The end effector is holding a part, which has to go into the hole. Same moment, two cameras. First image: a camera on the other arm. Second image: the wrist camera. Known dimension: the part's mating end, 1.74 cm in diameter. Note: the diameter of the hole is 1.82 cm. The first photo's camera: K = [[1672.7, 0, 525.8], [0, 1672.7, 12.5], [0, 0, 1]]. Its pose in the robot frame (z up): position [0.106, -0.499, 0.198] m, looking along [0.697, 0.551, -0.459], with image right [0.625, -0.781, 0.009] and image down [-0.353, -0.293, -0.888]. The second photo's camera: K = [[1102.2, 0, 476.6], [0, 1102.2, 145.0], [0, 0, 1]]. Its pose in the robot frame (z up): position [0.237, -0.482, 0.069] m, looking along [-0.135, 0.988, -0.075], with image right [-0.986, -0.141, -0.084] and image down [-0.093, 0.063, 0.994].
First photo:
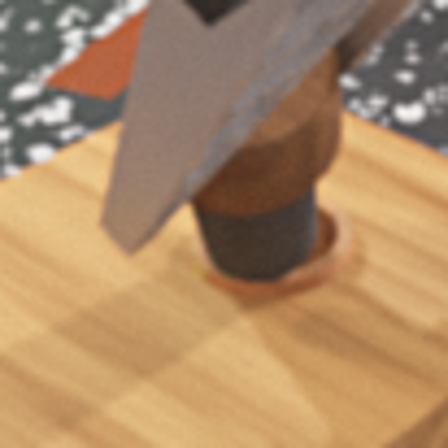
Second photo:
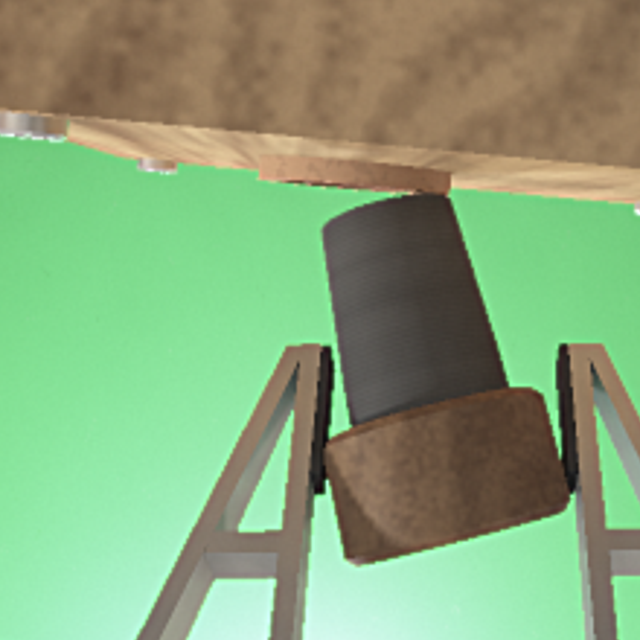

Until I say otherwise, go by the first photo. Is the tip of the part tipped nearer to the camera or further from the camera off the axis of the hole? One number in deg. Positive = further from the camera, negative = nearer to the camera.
23
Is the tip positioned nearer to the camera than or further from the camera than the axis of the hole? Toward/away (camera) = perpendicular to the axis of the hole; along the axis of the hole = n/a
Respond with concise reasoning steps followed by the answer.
The first photo: tip at (259, 233), hole at (272, 234)
The second photo: tip at (386, 217), hole at (354, 187)
Let g be the gap along the axis, d the offset away from the first photo's camera, and s the offset to the right in the first photo
s ≈ -1.7 mm
In the first photo it looks 0.3 mm out along the axis: 0.82 g + 0.57 d = 0.3
In the second photo it looks 3.9 mm across the axis (right is positive): -0.68 d - 0.73 s = 3.9
Solving: g = 3.1 mm, d = -3.9 mm
Answer: nearer
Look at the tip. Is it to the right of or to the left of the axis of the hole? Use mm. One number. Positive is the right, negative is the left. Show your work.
Tip at (259, 233), hole at (272, 234)
Gap along the axis ≈ 3.1 mm
Pushed straight in, it lands at (261, 252)
Its miss has a component of 13.0 px to the left
Scale that way ≈ 7.46 px/mm
Offset = 13.0 / 7.46 = 1.7 mm
Answer: -1.7
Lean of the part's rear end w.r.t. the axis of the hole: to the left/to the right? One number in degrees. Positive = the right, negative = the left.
-2
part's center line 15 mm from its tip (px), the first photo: (250, 170)
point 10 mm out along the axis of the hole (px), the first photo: (268, 172)
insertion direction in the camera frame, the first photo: [-0.01, 0.89, 0.46]
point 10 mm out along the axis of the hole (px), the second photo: (346, 274)
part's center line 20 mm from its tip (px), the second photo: (427, 391)
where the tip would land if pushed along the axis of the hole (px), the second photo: (389, 190)
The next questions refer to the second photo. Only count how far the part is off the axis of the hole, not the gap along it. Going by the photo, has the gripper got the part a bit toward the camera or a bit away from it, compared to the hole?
A bit toward the camera, 1.6 mm.
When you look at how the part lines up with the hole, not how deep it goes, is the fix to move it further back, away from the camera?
Yes
